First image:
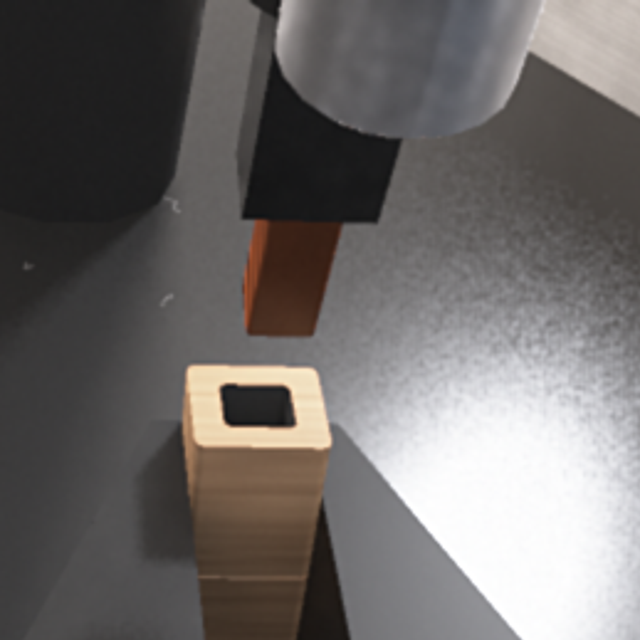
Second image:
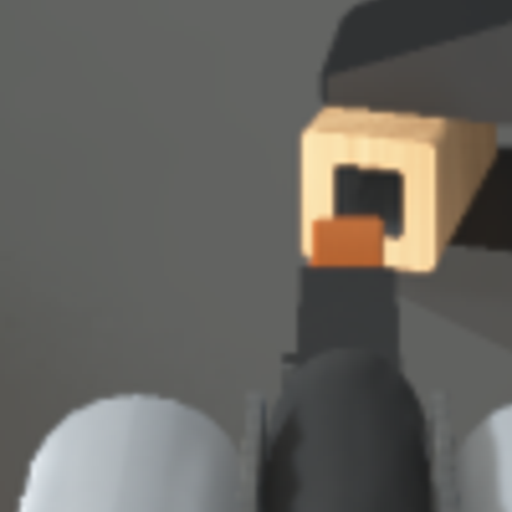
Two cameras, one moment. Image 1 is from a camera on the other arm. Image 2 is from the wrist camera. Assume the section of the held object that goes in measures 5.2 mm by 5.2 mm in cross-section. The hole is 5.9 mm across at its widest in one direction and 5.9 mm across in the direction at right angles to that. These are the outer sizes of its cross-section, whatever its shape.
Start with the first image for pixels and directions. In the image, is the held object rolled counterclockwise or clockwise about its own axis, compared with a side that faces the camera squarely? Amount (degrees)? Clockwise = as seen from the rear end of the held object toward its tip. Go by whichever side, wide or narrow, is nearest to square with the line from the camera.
counterclockwise, 14°
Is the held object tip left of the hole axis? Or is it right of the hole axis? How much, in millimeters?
right, 1 mm
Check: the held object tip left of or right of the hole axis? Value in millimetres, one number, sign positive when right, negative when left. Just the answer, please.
1
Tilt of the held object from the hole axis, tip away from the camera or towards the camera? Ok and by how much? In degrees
away, 15°
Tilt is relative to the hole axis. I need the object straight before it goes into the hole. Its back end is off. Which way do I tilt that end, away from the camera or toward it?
Away from the camera.
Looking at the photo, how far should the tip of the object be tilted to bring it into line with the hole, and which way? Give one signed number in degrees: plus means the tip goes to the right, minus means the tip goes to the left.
3°
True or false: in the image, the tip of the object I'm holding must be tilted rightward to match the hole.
True
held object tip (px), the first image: [277, 311]
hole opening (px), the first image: [257, 405]
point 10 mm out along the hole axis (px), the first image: [272, 299]
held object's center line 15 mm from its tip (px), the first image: [311, 163]
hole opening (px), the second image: [368, 201]
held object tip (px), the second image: [348, 249]
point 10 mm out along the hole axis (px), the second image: [332, 254]
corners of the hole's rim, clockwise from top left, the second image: [331, 162], [405, 170], [404, 240], [331, 232]
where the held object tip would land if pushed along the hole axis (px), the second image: [381, 199]
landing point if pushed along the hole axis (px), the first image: [263, 413]
